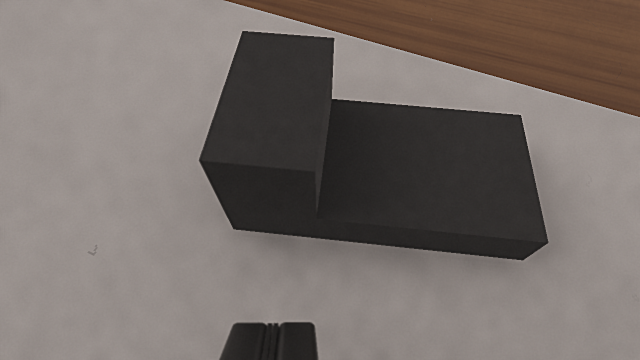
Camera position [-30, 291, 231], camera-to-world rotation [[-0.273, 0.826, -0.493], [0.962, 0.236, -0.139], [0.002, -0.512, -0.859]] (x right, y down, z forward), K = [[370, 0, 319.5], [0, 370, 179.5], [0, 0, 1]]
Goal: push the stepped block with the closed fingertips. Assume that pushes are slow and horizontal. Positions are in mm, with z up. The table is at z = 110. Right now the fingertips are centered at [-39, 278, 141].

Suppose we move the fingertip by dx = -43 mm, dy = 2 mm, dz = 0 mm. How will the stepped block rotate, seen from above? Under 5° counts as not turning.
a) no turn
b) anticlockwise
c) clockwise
a
